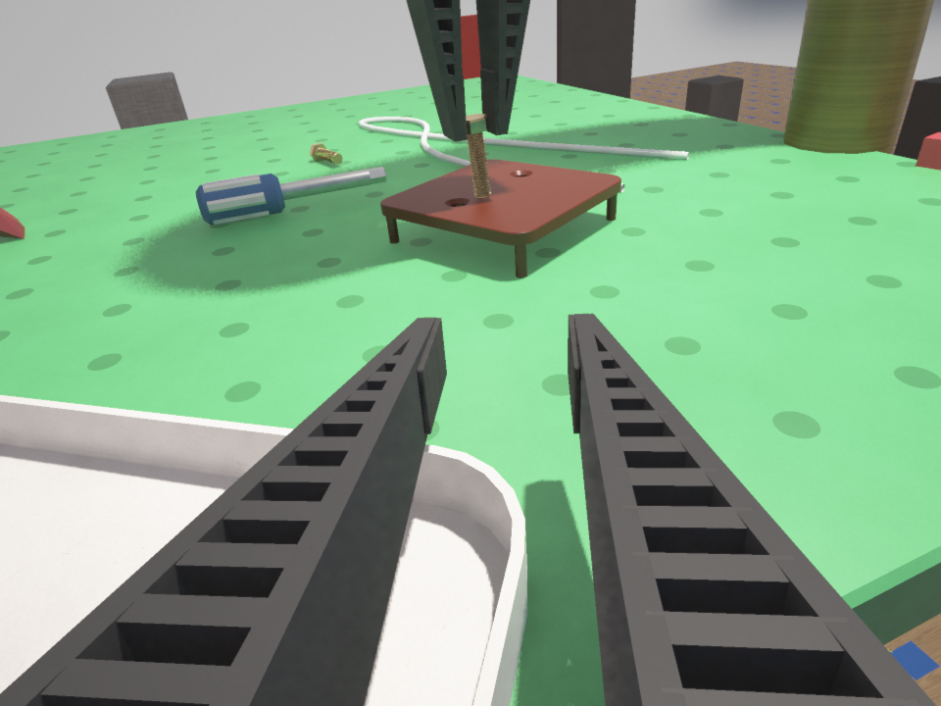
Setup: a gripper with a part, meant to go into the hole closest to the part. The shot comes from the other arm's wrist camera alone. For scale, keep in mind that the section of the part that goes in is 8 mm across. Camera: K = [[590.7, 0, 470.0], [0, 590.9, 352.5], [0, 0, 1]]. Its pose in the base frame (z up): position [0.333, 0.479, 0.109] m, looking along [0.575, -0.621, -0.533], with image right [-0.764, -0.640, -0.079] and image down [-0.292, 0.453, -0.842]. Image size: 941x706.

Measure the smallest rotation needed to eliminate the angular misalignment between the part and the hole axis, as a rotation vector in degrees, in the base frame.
[3, -2, 0]
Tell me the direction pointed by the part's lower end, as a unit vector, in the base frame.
[-0.04, -0.06, -1.00]
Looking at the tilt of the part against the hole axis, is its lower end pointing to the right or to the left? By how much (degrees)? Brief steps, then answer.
Lower end at [483, 195]
30 mm back along its center line: [474, 130]
If it were straight, that would be at [478, 129]
The difference has a component of 4.5 px to the left
At about 2.25 px/mm, that's 4.5 / 2.25 = 2.0 mm
Its top leans asin(2.0 / 30) = 4° that way, so its lower end points to the right
Answer: Right, 4°
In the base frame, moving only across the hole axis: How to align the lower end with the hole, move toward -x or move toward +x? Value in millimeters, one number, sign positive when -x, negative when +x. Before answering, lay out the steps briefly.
Move to the right ≈ -12.3 mm, along [-0.75, -0.66, 0.00]
Move further from the camera ≈ -2.0 mm, along [0.66, -0.75, 0.00]
x: -12.3 × -0.75 + -2.0 × 0.66 = 7.9 mm
Answer: -7.9
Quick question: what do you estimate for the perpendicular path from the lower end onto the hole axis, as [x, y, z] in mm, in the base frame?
[7.9, 9.6, 0.0]
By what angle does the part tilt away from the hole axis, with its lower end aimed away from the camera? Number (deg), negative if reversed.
1
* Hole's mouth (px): [457, 202]
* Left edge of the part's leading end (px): [475, 196]
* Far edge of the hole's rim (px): [457, 199]
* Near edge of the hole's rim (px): [457, 205]
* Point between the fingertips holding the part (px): [475, 134]
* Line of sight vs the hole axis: 72°
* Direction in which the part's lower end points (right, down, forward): [0.14, 0.83, 0.55]
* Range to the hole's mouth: 28.7 cm
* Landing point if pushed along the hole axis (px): [483, 198]
